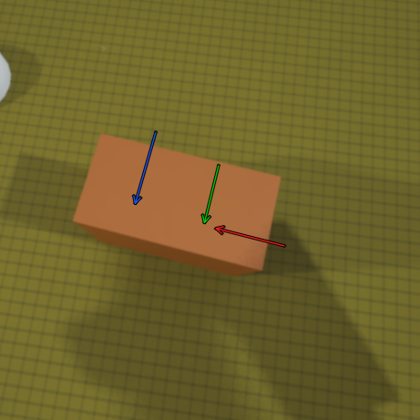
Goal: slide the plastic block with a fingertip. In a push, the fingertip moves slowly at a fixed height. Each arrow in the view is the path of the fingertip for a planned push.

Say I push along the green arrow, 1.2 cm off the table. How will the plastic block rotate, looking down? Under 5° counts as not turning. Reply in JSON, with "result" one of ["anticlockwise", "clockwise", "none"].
{"result": "clockwise"}

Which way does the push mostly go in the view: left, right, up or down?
down

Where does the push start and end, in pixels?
From (218, 165) to (204, 222)
